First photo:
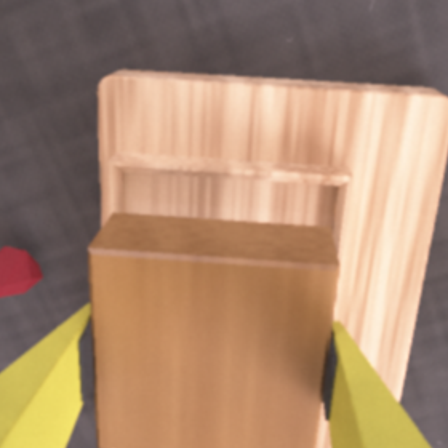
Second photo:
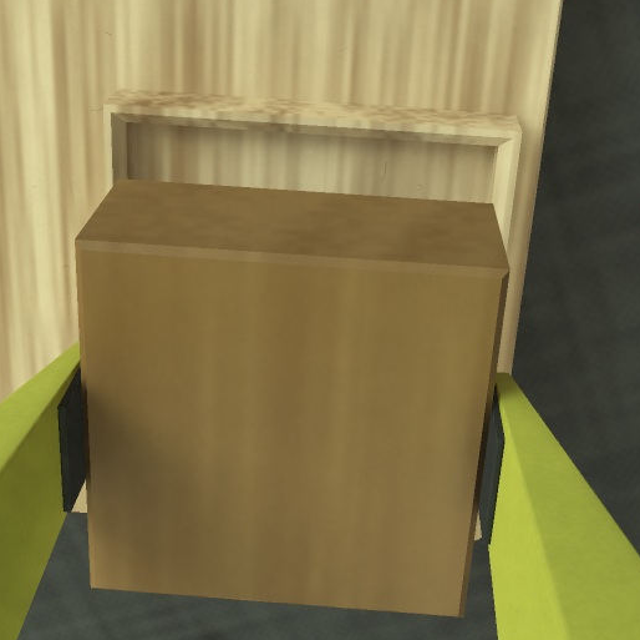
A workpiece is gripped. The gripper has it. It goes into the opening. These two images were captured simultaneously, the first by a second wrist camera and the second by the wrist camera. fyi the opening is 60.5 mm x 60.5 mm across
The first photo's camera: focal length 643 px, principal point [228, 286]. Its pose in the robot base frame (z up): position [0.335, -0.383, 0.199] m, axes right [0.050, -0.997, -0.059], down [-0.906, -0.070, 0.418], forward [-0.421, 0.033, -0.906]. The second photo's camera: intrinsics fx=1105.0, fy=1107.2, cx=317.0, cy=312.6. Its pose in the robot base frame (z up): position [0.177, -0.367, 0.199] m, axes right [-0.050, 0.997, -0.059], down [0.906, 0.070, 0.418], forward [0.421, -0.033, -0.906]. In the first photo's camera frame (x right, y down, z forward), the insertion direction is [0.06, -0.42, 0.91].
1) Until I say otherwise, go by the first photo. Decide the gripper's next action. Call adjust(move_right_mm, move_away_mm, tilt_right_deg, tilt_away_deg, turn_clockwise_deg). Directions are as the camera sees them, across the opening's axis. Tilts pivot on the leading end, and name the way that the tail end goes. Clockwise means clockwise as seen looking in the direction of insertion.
adjust(0.5, -1.2, 0, 0, 0)
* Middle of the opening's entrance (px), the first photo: [224, 280]
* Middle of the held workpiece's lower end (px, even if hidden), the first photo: [217, 314]
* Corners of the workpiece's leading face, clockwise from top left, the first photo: [117, 214], [326, 228], [305, 403], [122, 389]
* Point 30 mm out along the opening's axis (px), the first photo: [216, 329]
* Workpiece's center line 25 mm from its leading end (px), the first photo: [208, 363]
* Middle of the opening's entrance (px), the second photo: [302, 308]
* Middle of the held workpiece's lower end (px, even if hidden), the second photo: [297, 355]
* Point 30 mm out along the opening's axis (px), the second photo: [287, 393]
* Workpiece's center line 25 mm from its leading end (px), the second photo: [283, 439]
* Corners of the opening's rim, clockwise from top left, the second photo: [123, 125], [499, 149], [460, 471], [131, 446]
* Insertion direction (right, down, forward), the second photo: [0.06, -0.42, 0.91]
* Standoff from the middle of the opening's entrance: 19.7 mm
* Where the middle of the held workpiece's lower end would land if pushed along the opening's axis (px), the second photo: [306, 303]
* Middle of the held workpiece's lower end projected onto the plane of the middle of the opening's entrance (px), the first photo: [222, 283]
